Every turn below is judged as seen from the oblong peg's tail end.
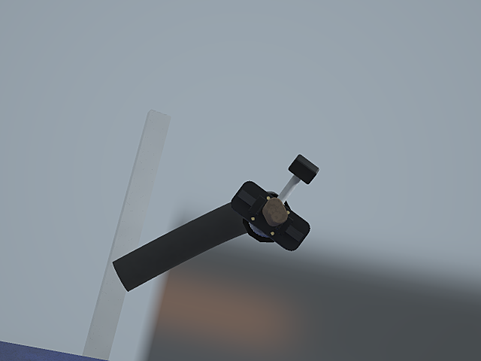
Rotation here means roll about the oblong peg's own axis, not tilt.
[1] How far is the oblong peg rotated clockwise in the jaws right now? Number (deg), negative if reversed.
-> -26

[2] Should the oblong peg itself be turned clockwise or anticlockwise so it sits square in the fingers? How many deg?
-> clockwise, 26°
